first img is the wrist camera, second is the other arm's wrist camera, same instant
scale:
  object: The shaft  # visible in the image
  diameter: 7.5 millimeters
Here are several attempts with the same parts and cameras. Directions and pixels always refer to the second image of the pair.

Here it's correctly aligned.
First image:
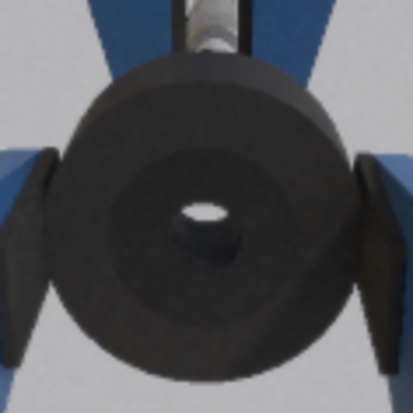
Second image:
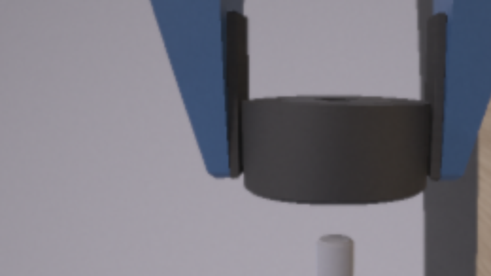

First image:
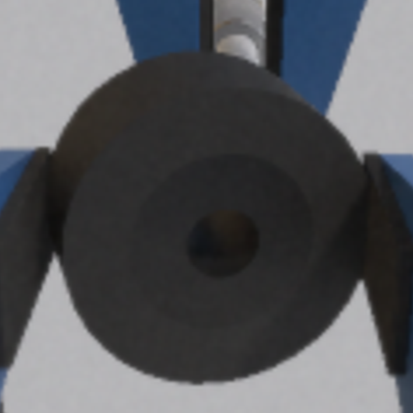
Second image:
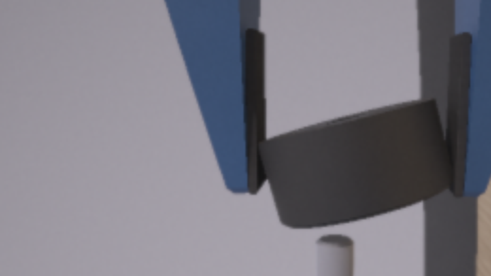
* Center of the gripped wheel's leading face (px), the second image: [367, 200]
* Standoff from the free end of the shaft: 7.3 mm

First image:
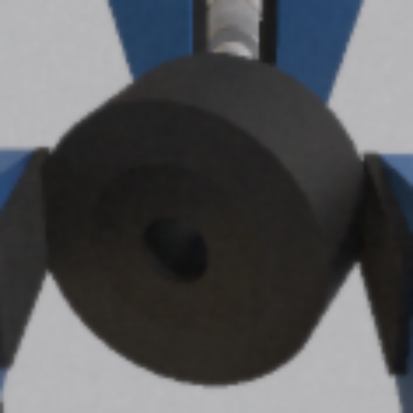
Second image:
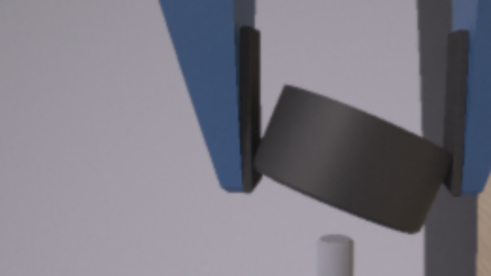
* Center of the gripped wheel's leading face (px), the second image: [335, 199]
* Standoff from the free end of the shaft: 7.9 mm

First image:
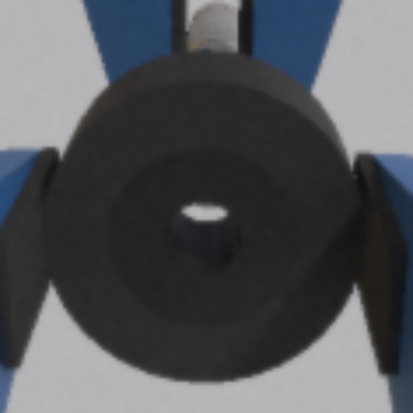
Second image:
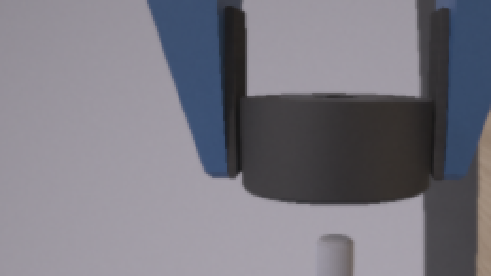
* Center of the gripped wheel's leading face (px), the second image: [335, 185]
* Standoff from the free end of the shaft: 11.0 mm

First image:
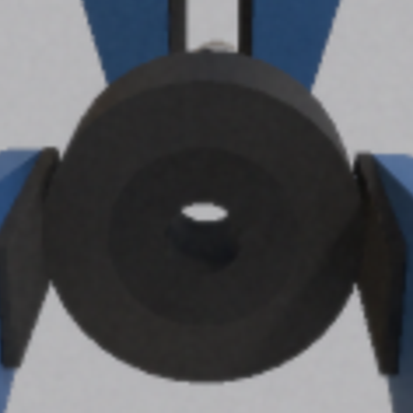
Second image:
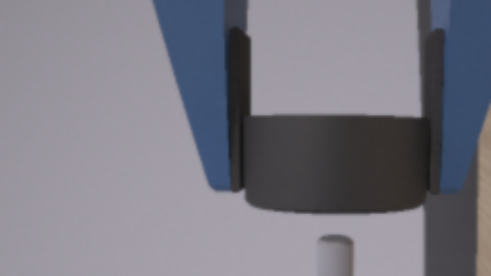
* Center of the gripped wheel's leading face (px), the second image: [335, 201]
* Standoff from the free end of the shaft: 7.3 mm

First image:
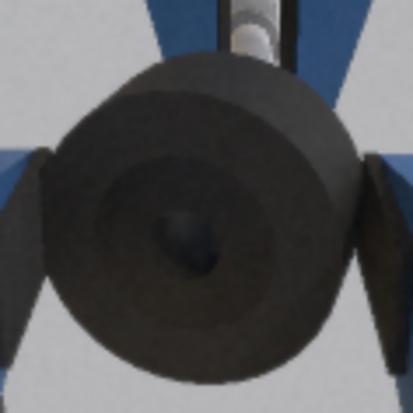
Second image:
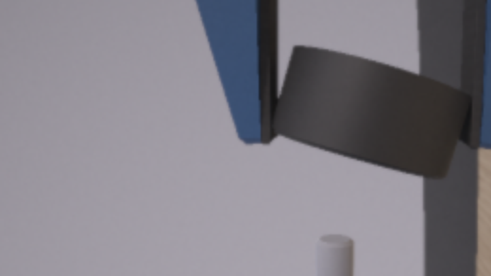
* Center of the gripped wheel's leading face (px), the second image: [358, 153]
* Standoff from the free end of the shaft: 16.5 mm
